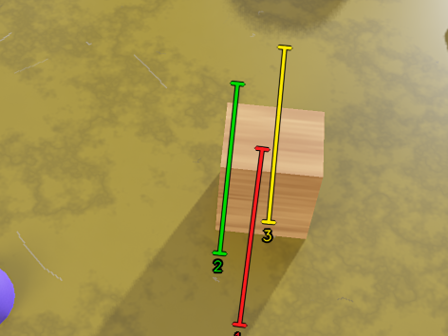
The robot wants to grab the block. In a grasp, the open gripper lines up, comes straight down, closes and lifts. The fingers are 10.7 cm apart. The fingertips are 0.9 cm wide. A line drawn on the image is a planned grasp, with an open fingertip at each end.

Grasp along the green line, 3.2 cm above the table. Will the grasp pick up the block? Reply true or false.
true
